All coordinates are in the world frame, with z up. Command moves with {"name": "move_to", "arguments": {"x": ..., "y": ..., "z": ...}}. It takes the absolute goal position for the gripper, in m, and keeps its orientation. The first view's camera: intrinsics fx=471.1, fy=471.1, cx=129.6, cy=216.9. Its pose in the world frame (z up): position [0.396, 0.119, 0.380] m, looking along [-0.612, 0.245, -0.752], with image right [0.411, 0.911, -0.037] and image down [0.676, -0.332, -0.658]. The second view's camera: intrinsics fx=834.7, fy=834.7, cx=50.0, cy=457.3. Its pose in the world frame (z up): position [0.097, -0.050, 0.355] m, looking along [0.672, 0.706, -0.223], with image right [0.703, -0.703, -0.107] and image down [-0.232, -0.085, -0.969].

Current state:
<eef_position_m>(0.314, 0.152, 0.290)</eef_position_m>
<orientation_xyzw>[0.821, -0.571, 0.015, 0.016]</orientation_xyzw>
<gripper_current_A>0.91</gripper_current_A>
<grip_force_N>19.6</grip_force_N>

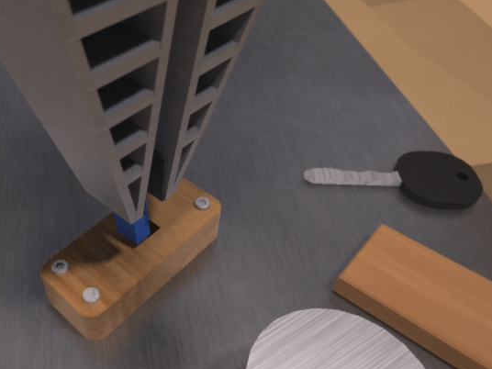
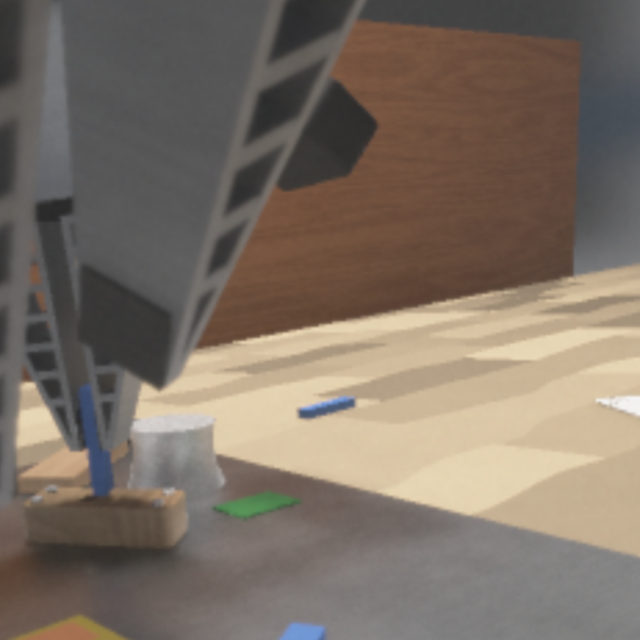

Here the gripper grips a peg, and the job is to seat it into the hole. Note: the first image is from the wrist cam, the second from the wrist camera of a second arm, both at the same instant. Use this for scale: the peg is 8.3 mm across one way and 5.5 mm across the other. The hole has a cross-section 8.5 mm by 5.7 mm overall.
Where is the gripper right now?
(0.314, 0.152, 0.290)
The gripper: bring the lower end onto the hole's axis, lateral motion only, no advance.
{"name": "move_to", "arguments": {"x": 0.311, "y": 0.157, "z": 0.290}}
